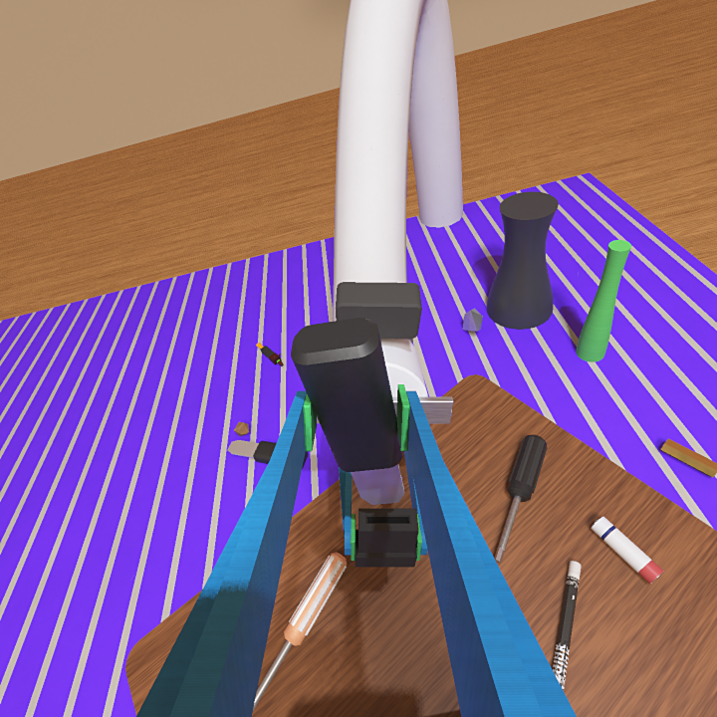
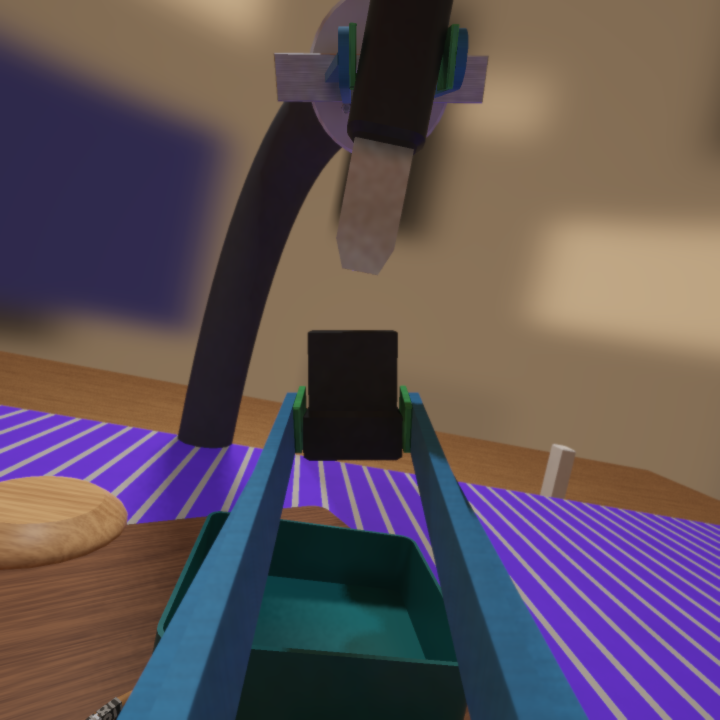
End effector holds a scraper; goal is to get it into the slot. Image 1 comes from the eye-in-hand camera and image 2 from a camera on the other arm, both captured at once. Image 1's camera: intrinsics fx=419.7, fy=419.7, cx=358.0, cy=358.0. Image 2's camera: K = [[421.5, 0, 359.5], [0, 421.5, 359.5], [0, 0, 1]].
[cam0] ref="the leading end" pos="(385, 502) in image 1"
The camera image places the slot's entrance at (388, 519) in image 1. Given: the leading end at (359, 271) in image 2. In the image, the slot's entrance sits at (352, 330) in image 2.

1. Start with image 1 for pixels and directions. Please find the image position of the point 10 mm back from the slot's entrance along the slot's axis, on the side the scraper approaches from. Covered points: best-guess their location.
(389, 508)

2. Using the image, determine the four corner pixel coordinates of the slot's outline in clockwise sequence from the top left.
(367, 516), (408, 516), (409, 522), (367, 522)

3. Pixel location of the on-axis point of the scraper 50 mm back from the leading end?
(363, 432)

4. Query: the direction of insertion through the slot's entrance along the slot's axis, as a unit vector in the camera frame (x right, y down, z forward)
[0.00, 0.72, 0.69]

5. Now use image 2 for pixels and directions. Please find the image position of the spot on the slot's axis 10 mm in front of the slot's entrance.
(352, 296)

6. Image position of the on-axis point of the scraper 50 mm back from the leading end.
(393, 98)

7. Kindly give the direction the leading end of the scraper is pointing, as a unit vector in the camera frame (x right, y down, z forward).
[-0.19, 0.98, 0.08]

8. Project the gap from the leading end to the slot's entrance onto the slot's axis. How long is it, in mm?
17 mm

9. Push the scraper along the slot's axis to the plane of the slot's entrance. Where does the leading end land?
(359, 330)

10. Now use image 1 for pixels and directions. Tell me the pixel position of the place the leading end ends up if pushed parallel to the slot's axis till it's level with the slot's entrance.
(383, 522)

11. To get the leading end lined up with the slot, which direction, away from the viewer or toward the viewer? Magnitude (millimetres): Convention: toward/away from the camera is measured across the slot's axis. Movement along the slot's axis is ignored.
Away, 2 mm

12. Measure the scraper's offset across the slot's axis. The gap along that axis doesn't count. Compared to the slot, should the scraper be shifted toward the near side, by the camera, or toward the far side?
Toward the far side, 2 mm.

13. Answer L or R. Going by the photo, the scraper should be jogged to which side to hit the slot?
R

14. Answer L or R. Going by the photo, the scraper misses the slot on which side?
L

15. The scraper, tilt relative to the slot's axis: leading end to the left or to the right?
Right

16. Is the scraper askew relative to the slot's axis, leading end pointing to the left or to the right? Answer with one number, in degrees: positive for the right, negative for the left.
10.6

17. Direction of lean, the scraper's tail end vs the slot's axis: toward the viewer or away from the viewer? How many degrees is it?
Toward, 3.1°

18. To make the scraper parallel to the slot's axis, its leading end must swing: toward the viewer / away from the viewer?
Toward
